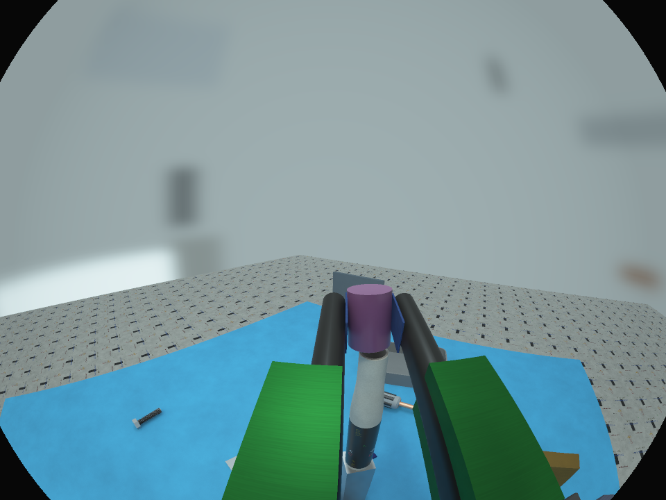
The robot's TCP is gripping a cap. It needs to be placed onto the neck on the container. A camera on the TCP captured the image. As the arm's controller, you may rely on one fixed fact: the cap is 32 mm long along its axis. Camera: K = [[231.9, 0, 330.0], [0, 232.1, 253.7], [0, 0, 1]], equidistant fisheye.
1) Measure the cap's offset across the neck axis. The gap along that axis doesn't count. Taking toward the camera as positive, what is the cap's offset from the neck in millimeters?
2 mm
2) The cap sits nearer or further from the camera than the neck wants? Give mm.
Nearer, 2 mm.
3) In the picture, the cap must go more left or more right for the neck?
More right
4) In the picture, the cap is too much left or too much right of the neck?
Too much left
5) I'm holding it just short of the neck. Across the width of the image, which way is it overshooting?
To the left.
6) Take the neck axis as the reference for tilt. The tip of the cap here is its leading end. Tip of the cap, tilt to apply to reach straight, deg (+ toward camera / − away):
-4°
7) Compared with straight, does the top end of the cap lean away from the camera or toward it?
away
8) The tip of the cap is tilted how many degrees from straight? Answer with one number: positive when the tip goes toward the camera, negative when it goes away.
+4°
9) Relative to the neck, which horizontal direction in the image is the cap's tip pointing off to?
Right
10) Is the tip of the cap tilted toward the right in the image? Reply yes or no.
yes
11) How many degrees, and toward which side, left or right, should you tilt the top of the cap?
4 degrees, right
